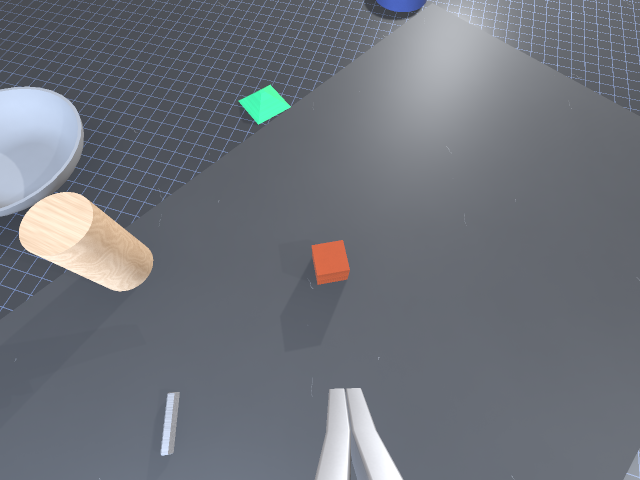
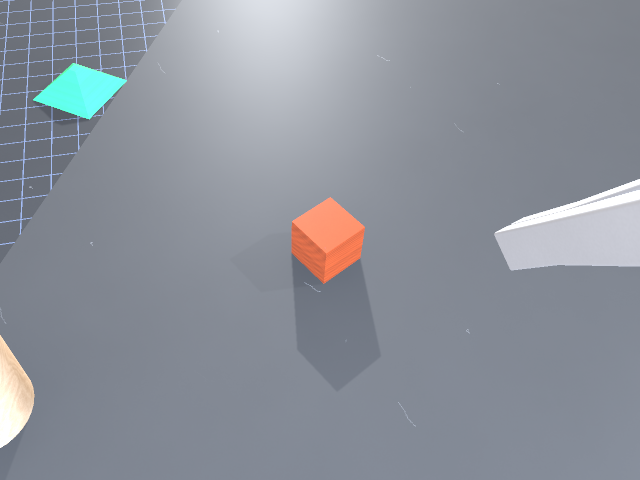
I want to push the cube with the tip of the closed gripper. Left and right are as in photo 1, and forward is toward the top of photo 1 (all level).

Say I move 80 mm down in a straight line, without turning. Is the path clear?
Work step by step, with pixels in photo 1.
Path of the gripper's tip: [345, 402] to [336, 396]
Height above the table: 118 mm to 39 mm
Nothing is in the way.
Answer: Yes.
